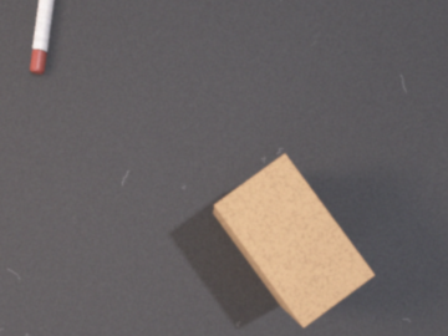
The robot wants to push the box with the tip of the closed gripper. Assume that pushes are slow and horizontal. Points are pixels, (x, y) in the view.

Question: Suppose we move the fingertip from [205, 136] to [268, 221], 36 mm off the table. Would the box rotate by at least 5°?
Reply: No.
